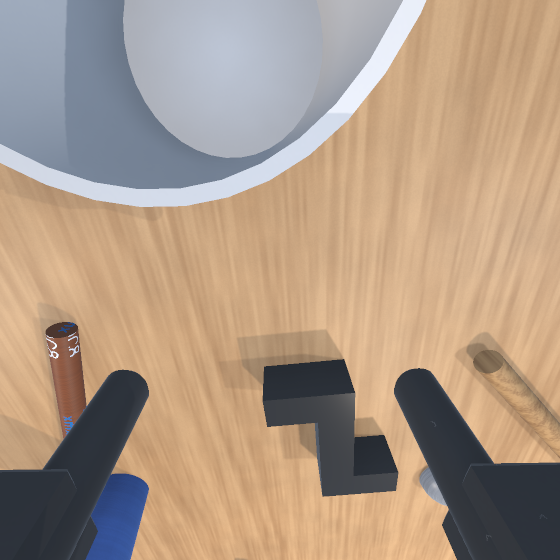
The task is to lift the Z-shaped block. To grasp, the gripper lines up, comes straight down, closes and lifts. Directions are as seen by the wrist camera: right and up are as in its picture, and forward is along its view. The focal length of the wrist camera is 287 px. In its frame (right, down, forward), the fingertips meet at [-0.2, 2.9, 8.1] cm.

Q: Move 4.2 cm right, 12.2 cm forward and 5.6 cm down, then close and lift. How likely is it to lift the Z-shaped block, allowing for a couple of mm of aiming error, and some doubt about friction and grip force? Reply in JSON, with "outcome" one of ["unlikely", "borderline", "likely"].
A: {"outcome": "unlikely"}

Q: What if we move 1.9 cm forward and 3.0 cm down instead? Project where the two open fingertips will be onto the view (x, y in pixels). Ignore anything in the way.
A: [174, 450] and [371, 447]

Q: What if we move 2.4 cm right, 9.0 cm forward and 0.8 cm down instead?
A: [259, 342] and [374, 341]
